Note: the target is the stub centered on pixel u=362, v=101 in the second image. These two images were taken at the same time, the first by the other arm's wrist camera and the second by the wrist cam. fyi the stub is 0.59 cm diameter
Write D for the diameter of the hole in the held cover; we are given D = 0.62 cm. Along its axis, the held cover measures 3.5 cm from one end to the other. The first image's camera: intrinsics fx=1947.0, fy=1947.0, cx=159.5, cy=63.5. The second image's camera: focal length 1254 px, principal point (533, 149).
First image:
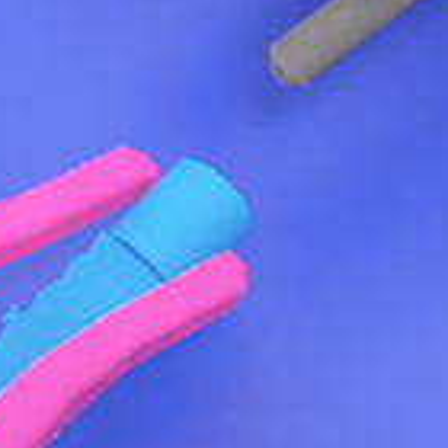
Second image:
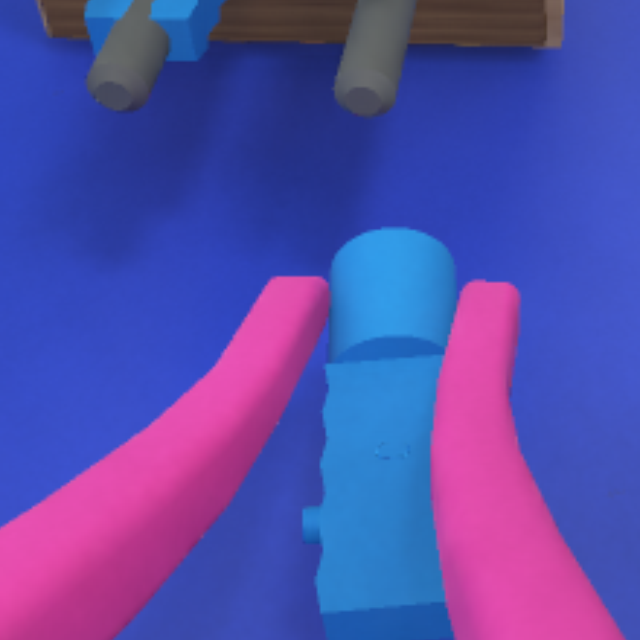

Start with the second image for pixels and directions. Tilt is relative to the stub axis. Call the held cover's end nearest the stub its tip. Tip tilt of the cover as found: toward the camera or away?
As found, the tip is tilted 2.0° away from the camera.

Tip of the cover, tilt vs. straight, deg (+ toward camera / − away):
-2.0°

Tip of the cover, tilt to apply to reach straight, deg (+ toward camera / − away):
2.0°

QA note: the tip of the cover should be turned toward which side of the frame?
Right

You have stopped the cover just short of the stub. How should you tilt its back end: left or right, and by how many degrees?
Left, 8.1°

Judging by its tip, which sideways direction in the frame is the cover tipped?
Left

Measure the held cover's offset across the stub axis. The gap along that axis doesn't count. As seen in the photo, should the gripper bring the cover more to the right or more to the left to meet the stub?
It should bring it more to the left.

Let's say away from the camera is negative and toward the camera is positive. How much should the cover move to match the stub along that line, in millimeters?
+9.5 mm

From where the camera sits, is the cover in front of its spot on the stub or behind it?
behind
